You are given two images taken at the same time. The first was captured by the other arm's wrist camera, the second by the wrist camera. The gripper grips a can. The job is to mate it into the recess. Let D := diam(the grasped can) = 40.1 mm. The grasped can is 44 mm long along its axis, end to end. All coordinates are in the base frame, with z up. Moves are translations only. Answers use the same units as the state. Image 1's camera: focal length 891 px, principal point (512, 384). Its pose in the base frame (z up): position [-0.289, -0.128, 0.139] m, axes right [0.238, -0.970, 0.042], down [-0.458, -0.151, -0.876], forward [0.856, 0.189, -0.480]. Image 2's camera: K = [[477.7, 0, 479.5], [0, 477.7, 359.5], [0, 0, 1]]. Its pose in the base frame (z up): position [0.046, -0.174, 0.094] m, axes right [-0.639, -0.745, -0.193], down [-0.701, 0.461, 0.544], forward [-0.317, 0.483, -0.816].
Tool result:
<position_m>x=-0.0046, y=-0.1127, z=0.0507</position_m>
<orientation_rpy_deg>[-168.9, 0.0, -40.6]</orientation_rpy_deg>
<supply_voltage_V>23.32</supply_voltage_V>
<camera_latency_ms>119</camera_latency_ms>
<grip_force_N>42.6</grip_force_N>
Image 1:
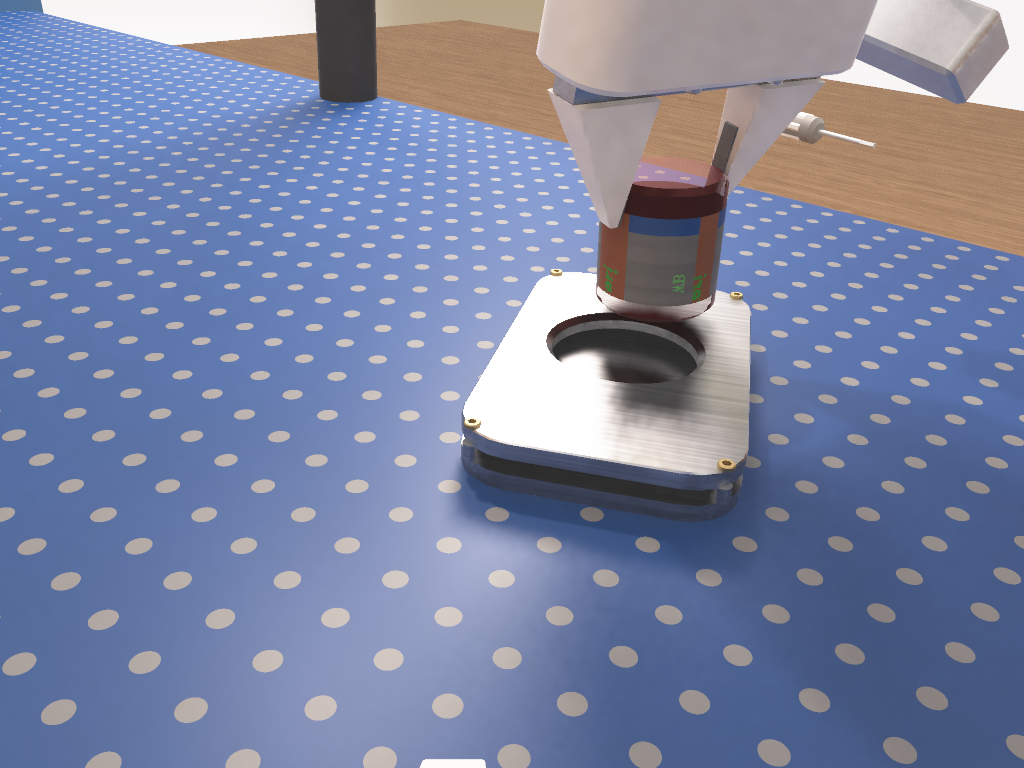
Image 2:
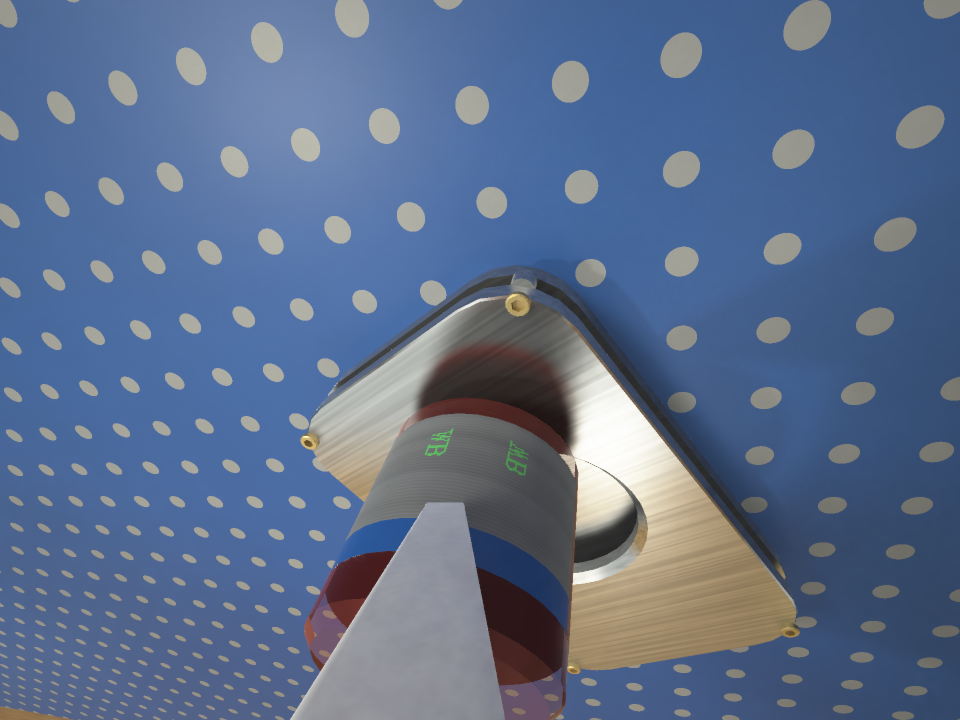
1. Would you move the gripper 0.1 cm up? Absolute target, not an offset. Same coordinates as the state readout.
x=-0.0046, y=-0.1127, z=0.0517
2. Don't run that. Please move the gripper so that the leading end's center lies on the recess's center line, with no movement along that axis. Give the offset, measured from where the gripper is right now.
x=-0.0275, y=0.0058, z=0.0000
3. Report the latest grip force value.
42.6 N
